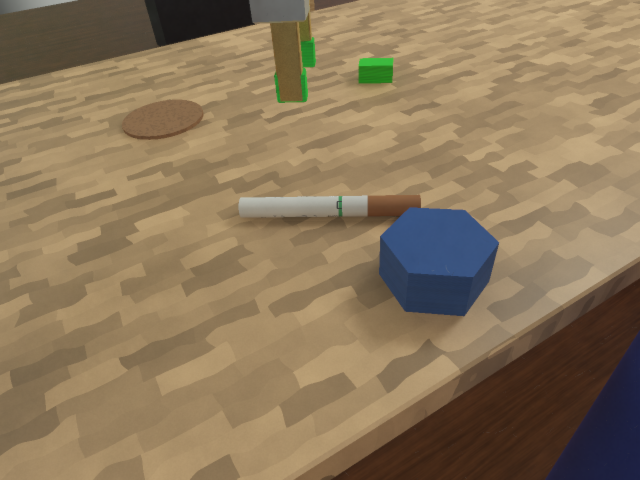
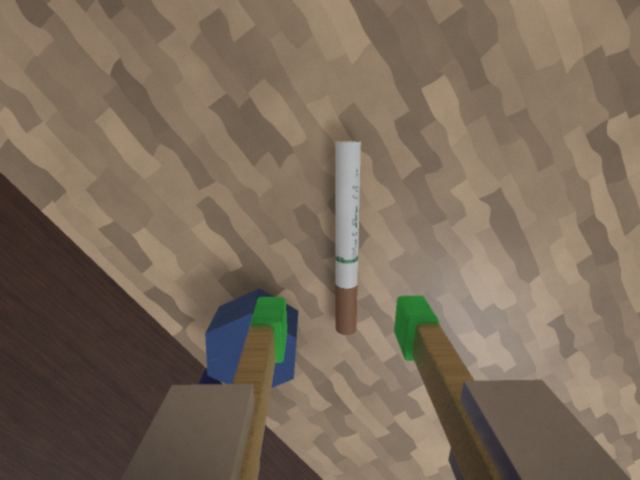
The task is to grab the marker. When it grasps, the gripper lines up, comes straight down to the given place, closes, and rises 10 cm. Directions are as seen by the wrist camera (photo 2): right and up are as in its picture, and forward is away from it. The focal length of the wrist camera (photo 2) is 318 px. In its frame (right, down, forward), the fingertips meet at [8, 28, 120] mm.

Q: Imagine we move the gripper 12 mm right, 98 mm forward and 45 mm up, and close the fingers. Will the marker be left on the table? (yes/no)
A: no

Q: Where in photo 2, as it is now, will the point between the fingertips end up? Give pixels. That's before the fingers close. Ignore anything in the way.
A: [348, 215]

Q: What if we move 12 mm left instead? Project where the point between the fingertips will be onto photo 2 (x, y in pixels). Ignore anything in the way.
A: [308, 315]

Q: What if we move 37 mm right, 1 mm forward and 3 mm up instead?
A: [438, 307]

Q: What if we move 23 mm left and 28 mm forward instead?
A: [288, 300]

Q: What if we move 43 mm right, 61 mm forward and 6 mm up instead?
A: [409, 278]
